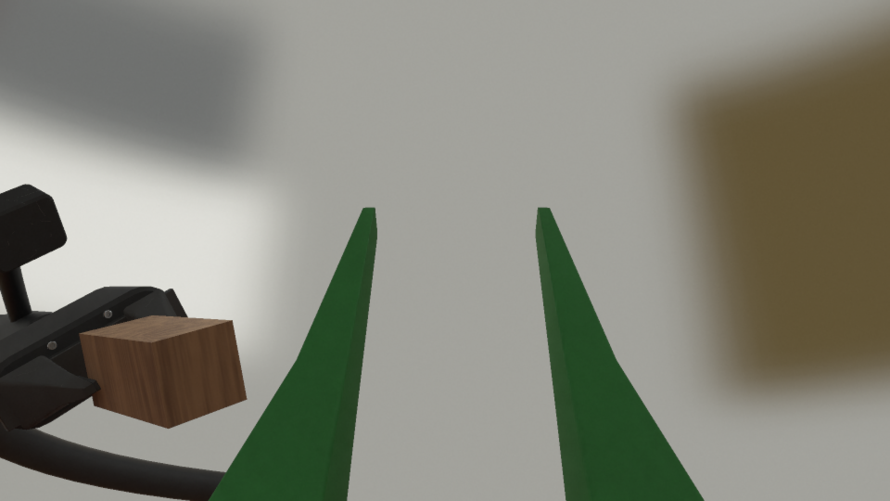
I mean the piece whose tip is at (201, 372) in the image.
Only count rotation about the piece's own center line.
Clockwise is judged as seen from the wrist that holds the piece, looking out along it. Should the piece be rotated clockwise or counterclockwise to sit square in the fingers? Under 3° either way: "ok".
clockwise

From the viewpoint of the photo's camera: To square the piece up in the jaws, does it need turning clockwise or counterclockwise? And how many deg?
17° counterclockwise

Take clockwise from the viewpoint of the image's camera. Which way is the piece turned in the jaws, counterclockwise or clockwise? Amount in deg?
17° clockwise

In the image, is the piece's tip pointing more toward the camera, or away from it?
toward
